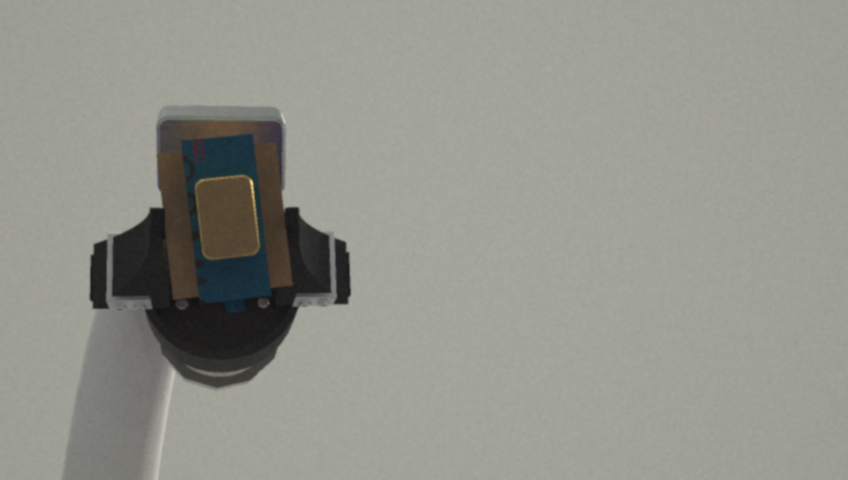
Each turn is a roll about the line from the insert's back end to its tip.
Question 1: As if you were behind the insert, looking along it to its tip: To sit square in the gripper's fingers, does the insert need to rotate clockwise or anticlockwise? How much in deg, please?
Anticlockwise, 6°
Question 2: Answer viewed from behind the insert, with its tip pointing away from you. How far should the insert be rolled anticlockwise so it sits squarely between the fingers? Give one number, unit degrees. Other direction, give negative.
6
